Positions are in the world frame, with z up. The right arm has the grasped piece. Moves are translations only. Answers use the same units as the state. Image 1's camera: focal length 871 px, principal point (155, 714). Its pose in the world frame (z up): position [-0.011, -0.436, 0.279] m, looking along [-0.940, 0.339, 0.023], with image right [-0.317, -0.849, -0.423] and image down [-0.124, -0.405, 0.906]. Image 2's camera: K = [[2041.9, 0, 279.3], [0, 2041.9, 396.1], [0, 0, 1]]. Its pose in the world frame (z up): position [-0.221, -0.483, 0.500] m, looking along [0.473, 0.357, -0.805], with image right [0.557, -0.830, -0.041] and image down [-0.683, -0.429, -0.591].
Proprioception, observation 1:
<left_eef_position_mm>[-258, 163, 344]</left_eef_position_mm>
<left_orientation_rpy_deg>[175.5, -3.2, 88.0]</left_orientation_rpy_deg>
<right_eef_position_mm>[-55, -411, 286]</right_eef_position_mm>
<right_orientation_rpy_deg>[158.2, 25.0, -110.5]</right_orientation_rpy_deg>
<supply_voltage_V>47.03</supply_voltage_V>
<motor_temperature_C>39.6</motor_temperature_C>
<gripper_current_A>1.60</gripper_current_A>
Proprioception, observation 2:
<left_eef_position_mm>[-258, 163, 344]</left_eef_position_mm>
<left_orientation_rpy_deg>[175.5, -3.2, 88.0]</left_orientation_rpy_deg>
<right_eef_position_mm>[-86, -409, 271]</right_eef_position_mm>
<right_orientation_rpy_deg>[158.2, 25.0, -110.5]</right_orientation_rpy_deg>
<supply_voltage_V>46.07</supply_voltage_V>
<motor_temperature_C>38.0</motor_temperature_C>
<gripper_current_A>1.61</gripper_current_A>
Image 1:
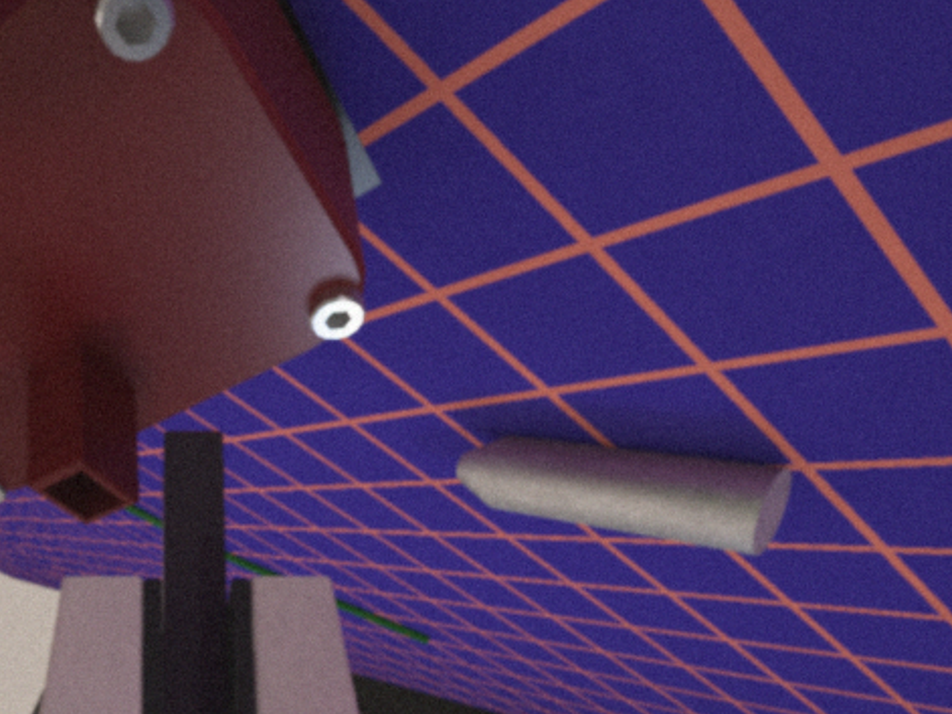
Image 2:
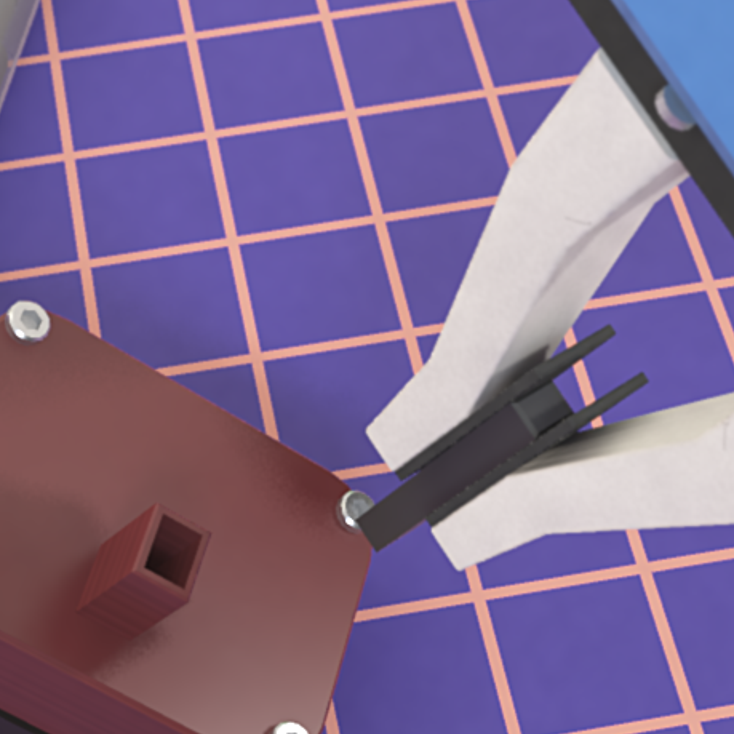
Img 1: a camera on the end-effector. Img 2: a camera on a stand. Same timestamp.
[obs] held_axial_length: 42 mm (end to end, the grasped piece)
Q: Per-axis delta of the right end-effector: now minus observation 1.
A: [-31, 2, -15]
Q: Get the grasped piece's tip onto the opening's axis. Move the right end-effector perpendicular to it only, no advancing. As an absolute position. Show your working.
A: Now at [-86, -409, 271]
Move by [-19, 15, 14]
x: -86 - 19 = -105
y: -409 + 15 = -394
z: 271 + 14 = 285
Answer: [-105, -394, 285]
